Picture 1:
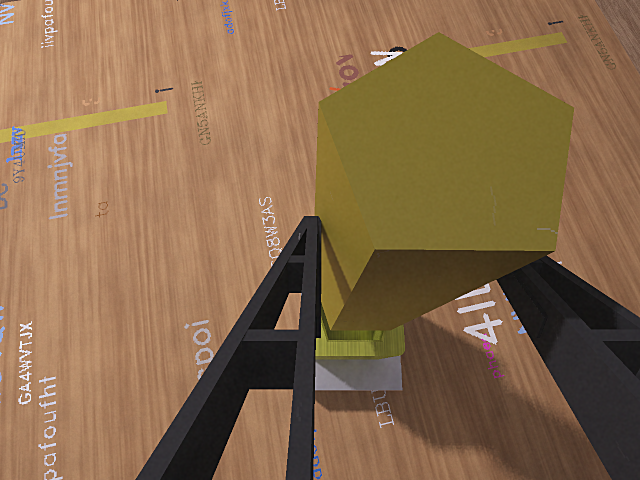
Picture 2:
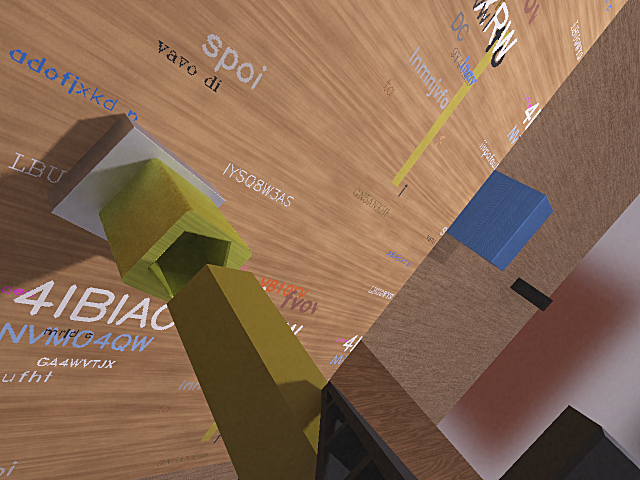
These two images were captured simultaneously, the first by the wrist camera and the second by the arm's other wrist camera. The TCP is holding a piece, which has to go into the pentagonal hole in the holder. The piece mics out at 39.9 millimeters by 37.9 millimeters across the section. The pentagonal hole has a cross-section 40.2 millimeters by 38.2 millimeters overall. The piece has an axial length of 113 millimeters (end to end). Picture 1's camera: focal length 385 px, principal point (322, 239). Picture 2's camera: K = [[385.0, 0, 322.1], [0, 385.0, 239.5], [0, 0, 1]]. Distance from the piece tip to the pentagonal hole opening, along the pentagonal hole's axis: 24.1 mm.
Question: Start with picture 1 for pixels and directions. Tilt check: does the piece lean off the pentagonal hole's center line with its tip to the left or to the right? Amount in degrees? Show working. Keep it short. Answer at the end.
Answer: Tip at (359, 289)
50 mm back along its center line: (379, 257)
If it were straight, that would be at (375, 257)
The difference has a component of 3.4 px to the right
At about 3.3 px/mm, that's 3.4 / 3.3 = 1.0 mm
Its back end leans asin(1.0 / 50) = 1° that way, so its tip points to the left
Answer: 1° left
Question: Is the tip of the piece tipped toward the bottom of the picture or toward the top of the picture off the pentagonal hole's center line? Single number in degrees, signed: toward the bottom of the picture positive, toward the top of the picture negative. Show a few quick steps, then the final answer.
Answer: Tip at (359, 289)
50 mm back along its center line: (379, 257)
If it were straight, that would be at (375, 257)
The difference has a component of 0.1 px toward the bottom of the picture
At about 3.18 px/mm, that's 0.1 / 3.18 = 0.0 mm
Its back end leans asin(0.0 / 50) = 0° that way
Answer: 0
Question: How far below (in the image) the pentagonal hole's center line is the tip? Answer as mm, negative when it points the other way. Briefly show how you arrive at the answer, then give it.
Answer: Tip at (359, 289), pentagonal hole at (354, 303)
Gap along the axis ≈ 24.1 mm
Pushed straight in, it lands at (353, 299)
Its miss has a component of 3.7 px toward the top of the picture
Scale that way ≈ 2.06 px/mm
Offset = 3.7 / 2.06 = 1.8 mm
Answer: -1.8
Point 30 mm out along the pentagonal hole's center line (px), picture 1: (360, 291)
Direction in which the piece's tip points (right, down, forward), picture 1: [-0.03, 0.32, 0.95]
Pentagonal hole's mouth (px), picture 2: (193, 265)
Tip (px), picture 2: (213, 297)
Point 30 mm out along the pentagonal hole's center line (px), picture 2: (215, 304)
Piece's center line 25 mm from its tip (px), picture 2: (233, 335)
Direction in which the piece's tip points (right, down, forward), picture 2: [-0.53, -0.55, 0.65]
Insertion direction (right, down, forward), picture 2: [-0.55, -0.53, 0.64]
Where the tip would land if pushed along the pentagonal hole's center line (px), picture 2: (195, 267)
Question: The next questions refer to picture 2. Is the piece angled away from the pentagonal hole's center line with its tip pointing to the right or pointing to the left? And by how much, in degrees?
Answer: 1° right
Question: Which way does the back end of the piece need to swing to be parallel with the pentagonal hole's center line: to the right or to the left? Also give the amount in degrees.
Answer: 1° right
